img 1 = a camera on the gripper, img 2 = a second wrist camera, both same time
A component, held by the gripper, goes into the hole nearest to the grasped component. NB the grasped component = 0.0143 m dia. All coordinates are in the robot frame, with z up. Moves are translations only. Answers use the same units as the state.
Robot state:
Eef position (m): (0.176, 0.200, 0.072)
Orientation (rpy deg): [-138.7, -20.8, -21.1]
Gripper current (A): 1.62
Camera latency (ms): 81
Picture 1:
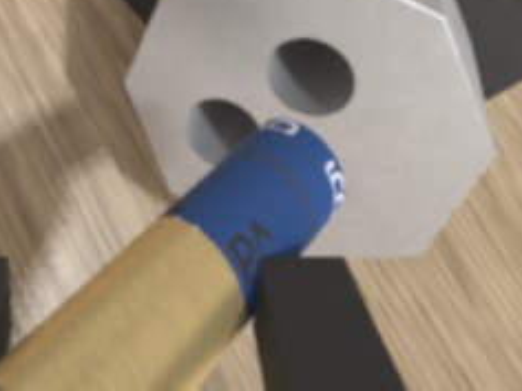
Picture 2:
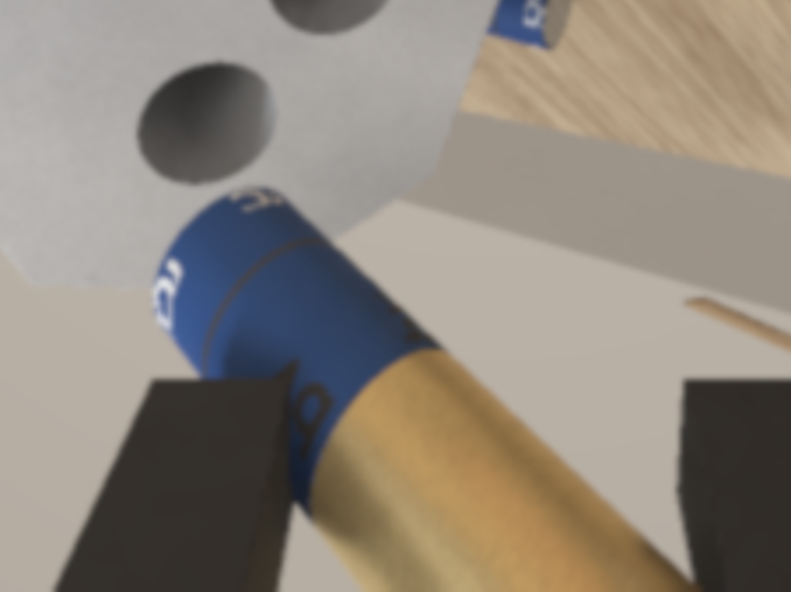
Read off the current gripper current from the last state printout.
1.62 A
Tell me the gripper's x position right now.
0.176
